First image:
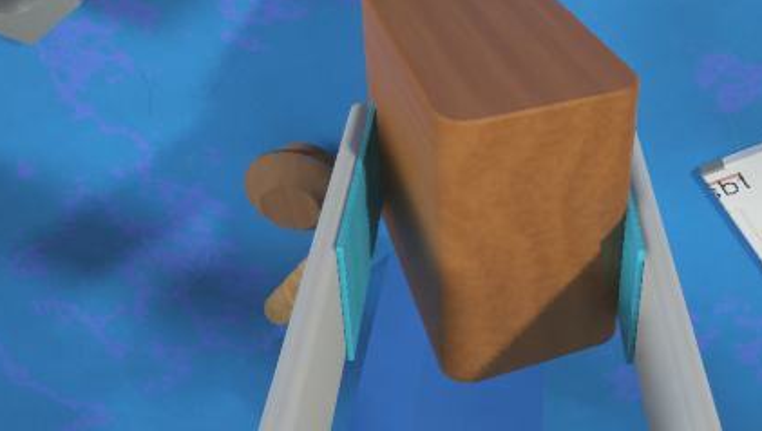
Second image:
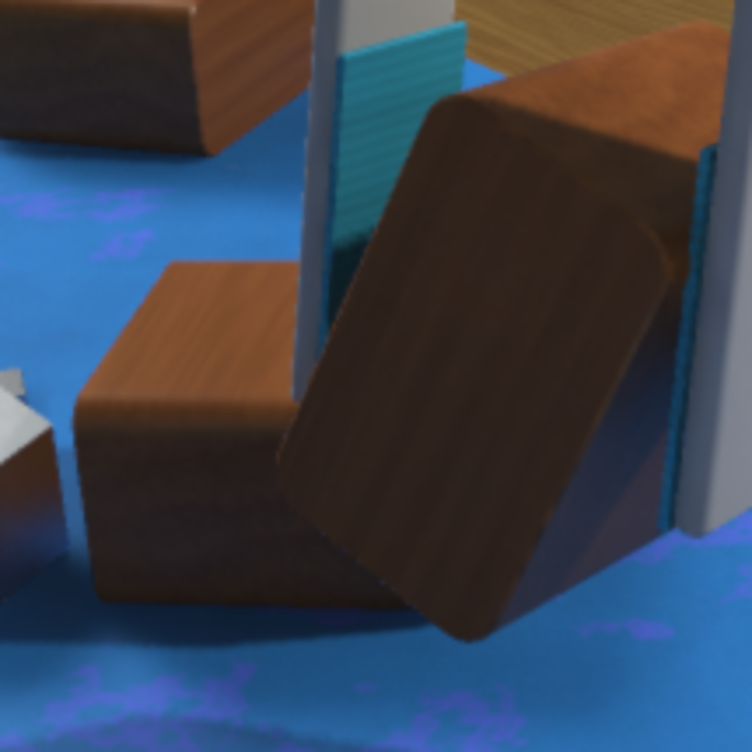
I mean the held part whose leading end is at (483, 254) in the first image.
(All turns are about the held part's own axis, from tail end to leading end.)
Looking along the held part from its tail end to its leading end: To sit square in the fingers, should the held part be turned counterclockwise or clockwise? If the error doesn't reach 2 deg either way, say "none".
Clockwise
